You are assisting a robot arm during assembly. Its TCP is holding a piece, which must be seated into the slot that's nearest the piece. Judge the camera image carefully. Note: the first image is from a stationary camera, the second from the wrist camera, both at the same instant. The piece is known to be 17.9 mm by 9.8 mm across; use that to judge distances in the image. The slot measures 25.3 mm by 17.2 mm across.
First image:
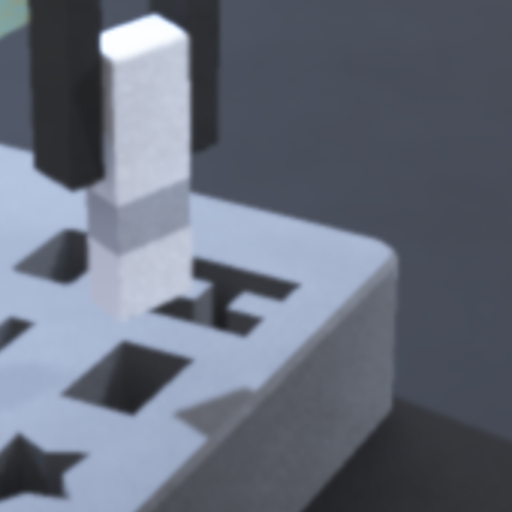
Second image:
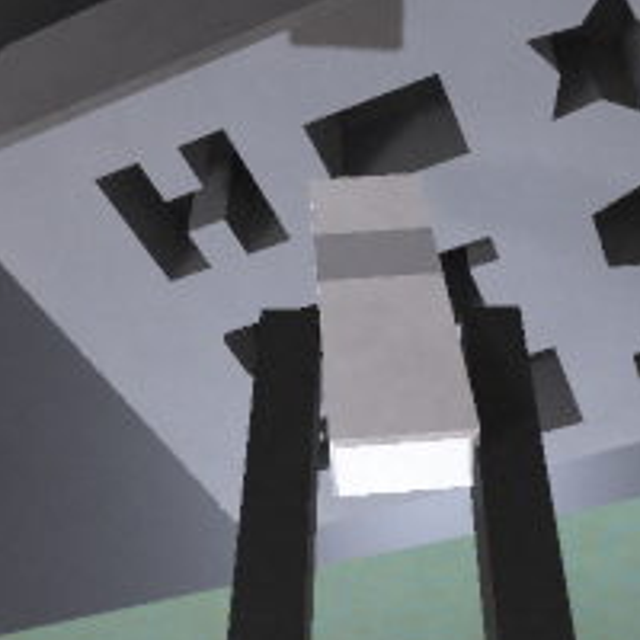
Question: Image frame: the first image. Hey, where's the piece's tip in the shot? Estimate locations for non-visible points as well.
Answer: (141, 298)
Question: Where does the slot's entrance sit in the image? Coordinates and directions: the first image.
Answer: (128, 377)
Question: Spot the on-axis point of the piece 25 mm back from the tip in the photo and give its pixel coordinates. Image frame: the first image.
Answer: (138, 195)
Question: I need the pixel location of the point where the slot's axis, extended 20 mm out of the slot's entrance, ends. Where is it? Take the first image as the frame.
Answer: (125, 293)
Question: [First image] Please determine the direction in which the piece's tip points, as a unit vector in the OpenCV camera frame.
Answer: [-0.11, 0.80, 0.59]
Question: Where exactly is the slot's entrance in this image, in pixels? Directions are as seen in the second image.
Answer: (387, 139)
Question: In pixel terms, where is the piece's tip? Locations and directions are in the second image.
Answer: (364, 200)
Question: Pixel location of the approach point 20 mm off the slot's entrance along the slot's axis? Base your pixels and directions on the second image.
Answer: (391, 207)
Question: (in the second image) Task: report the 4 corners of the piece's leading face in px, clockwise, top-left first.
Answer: (313, 181), (413, 175), (413, 218), (316, 224)
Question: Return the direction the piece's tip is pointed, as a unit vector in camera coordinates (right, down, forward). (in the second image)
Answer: [-0.08, -0.66, 0.74]
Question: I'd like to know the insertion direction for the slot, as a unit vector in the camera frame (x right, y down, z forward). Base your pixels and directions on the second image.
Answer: [-0.01, -0.73, 0.69]
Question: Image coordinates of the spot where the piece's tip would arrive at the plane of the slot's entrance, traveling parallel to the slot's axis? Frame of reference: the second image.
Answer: (362, 142)
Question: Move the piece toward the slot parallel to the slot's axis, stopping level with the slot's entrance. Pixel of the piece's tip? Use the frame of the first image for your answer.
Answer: (143, 368)
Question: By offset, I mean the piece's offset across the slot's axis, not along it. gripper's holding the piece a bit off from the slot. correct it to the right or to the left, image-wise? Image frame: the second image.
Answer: to the right
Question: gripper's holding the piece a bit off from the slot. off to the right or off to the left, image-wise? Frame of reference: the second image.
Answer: to the left
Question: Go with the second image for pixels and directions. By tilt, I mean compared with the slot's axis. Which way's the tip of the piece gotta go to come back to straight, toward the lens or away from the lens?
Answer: Toward
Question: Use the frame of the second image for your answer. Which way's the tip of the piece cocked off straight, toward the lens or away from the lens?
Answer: Away
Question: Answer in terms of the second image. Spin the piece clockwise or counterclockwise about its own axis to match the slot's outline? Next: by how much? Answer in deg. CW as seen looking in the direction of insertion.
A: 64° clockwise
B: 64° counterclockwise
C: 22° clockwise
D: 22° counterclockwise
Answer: D
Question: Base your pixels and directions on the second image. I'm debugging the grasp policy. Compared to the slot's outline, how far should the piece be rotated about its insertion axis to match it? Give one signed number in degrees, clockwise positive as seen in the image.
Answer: -22°
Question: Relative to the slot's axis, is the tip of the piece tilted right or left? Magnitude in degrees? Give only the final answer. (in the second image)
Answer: left, 4°
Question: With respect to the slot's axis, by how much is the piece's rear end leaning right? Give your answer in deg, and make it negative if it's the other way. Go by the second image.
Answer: 4
